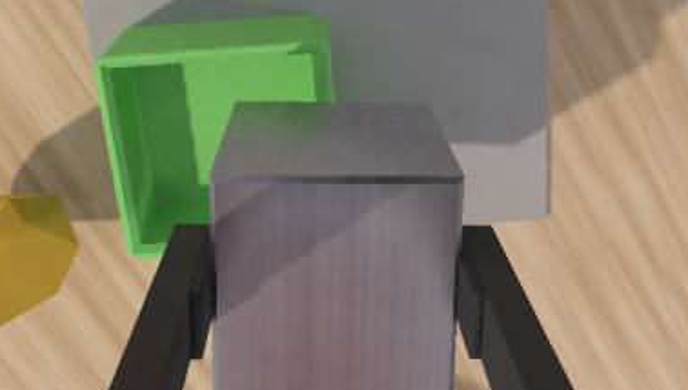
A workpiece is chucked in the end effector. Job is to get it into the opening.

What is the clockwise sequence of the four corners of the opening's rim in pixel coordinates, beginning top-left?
(107, 70), (311, 55), (328, 235), (139, 248)

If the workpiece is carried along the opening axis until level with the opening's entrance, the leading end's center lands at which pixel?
(331, 162)

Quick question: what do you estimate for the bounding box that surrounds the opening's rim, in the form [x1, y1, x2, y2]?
[107, 55, 328, 248]

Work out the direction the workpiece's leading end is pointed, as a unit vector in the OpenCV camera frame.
[-0.03, -0.21, 0.98]

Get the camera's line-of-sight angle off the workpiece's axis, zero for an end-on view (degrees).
22°

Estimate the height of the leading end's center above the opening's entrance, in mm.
12 mm

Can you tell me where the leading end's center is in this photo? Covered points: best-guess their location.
(330, 191)

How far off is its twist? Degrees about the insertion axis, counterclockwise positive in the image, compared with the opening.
-6

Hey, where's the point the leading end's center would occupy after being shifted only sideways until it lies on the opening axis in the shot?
(212, 183)

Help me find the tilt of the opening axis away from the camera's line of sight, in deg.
27°

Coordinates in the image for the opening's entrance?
(221, 156)

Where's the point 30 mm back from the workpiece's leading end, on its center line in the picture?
(334, 266)

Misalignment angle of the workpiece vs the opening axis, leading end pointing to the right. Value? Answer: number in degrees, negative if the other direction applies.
-1

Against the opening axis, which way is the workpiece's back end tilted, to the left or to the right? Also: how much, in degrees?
right, 1°

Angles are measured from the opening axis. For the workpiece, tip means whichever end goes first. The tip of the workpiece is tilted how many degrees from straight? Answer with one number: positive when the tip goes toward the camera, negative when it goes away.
-7°

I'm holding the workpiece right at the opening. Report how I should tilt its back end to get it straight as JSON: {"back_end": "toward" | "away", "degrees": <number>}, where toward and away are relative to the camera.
{"back_end": "away", "degrees": 7}

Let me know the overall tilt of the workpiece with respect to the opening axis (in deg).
7°
